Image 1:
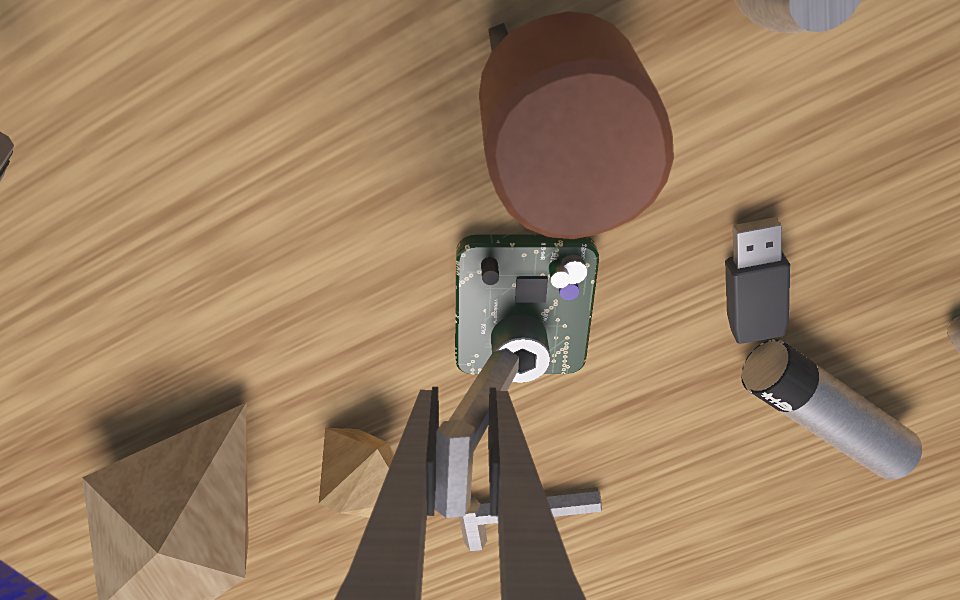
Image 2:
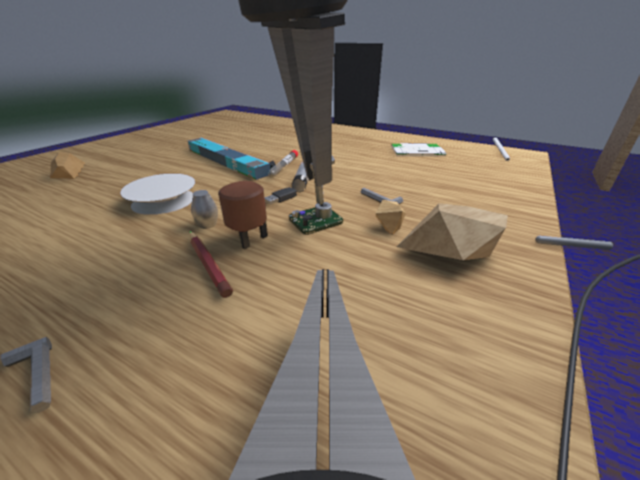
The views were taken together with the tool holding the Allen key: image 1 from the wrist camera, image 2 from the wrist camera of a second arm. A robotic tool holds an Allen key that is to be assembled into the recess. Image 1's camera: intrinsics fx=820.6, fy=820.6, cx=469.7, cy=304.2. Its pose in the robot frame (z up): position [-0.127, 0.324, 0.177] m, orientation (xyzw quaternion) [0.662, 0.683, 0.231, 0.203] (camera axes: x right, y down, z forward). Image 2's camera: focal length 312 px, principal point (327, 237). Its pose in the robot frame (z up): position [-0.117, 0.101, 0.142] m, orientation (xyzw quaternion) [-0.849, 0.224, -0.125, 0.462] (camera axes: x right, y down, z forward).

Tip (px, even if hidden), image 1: (505, 361)
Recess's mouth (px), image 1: (521, 361)
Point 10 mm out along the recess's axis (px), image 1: (524, 384)
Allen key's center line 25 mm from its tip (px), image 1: (480, 402)
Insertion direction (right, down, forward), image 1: [-0.03, -0.59, 0.81]
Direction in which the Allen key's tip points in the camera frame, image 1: [0.28, -0.34, 0.90]
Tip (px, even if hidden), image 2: (320, 201)
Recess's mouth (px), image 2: (323, 205)
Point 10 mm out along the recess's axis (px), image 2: (323, 196)
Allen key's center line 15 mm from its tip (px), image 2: (319, 191)
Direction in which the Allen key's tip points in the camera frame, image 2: [0.04, 0.56, 0.83]
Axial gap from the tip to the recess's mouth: 0.77 cm
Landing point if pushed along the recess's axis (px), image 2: (320, 208)
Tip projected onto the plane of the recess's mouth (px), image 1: (504, 343)

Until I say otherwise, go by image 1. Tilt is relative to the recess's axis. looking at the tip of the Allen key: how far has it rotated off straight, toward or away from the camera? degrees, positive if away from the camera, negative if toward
+17°

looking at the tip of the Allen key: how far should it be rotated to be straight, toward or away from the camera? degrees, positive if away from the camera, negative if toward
-17°

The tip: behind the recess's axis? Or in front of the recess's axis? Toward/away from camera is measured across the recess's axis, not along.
In front

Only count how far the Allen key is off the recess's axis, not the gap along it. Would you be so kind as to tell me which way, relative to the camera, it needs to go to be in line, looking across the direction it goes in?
Away from the camera

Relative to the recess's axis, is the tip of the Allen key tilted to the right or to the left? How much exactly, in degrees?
Right, 16°

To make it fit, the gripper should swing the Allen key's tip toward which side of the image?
Left

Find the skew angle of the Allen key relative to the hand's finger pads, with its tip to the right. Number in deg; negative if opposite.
16

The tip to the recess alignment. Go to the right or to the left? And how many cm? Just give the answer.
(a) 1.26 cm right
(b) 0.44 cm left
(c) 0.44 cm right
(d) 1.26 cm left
c

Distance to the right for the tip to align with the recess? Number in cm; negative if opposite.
0.44
